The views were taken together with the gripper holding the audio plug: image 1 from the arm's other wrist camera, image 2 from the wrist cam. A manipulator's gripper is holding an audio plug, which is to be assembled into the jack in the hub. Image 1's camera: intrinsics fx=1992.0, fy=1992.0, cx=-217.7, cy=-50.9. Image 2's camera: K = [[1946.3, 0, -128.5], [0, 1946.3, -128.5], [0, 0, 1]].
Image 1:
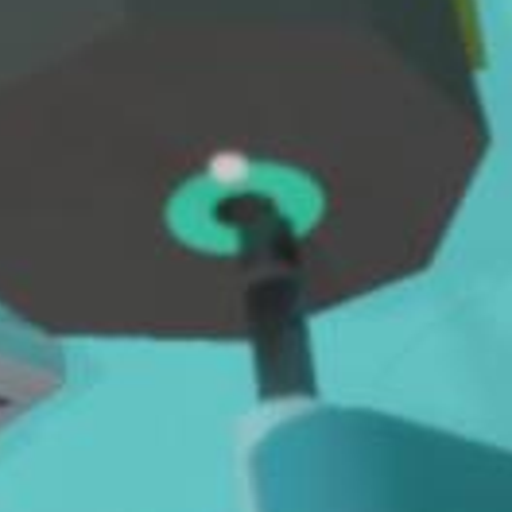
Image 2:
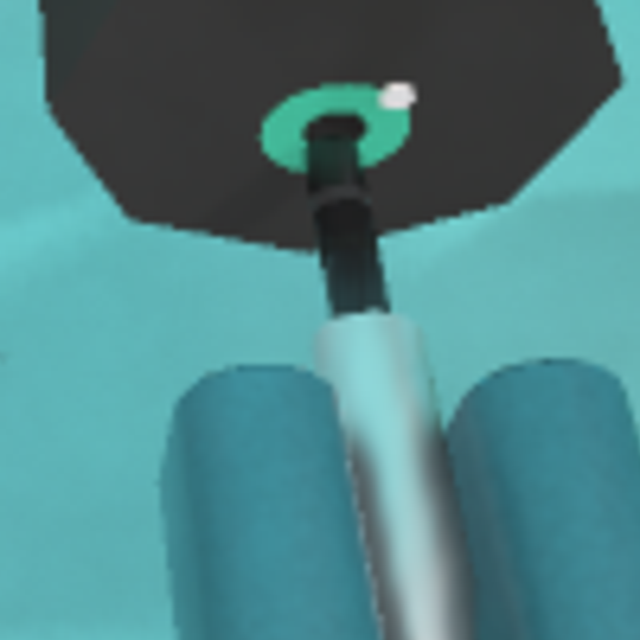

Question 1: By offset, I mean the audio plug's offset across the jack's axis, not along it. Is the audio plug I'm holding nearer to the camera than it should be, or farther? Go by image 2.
It's farther than it should be.

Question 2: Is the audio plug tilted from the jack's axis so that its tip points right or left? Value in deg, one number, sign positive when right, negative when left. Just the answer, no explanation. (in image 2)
0

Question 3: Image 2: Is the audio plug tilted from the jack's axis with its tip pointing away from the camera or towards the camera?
Away

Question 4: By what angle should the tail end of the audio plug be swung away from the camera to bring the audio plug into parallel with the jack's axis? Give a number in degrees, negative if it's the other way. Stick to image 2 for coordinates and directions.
2

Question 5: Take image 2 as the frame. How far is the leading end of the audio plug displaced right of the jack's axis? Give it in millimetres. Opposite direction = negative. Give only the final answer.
0

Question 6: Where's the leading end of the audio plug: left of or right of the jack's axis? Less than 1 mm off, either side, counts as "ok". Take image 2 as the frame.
ok
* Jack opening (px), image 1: (244, 209)
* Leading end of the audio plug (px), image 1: (263, 220)
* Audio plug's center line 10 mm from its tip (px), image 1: (283, 364)
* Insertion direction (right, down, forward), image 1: [0.02, -0.74, 0.67]
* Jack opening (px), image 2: (334, 129)
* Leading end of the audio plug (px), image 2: (329, 146)
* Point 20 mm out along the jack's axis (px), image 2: (393, 426)
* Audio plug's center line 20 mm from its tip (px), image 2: (383, 438)
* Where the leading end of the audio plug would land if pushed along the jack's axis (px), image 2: (329, 144)
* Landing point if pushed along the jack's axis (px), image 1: (262, 217)
